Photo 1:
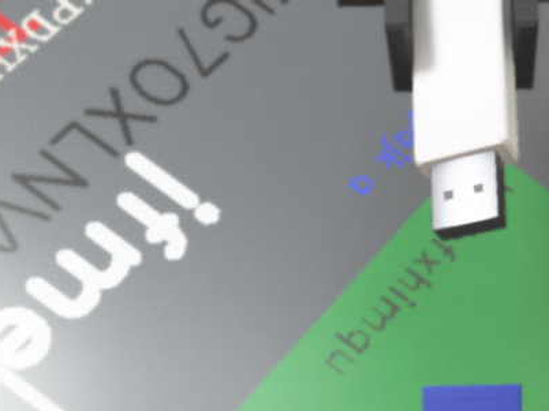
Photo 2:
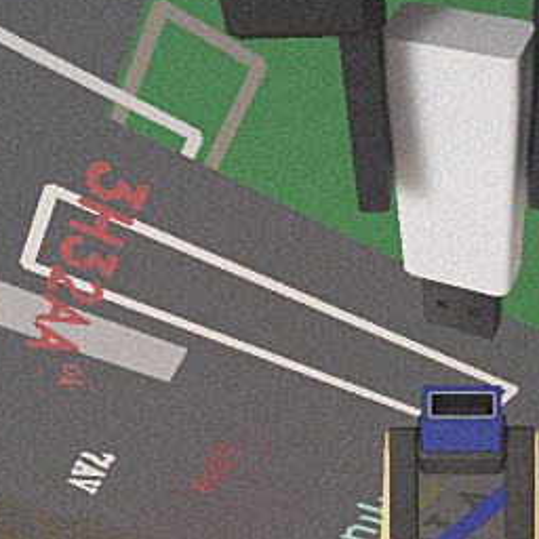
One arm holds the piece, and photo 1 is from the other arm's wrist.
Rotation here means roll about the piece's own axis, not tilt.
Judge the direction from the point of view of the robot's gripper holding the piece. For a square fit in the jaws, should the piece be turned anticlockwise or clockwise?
anticlockwise
